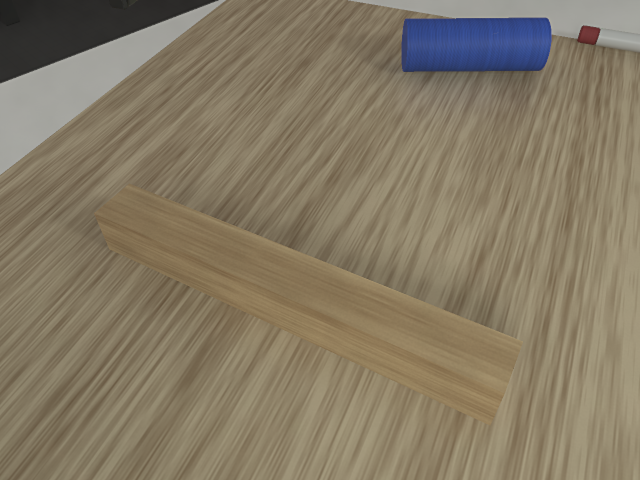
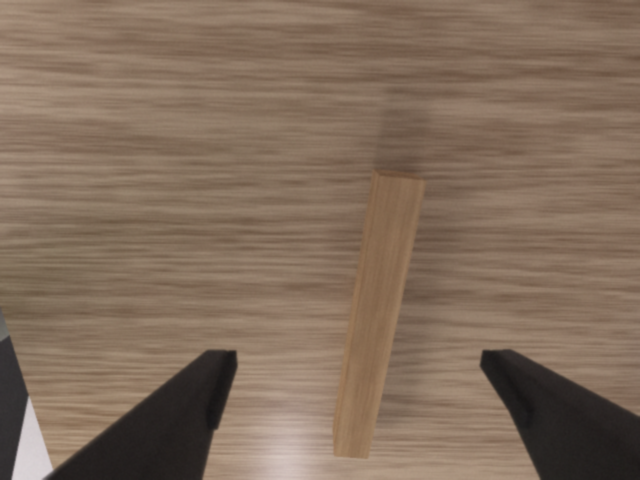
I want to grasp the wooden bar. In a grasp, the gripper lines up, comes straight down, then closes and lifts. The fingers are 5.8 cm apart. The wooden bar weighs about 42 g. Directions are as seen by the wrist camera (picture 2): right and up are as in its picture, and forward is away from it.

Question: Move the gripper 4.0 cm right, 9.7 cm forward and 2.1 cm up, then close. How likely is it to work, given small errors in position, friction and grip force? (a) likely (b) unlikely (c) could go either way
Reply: c

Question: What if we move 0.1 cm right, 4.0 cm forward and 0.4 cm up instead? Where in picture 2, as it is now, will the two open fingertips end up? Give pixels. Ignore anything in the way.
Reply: [267, 308] and [432, 308]

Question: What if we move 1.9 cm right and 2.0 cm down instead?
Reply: [317, 441] and [559, 440]

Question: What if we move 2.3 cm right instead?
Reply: [334, 357] and [575, 357]

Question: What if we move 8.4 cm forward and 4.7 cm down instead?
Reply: [278, 397] and [400, 396]
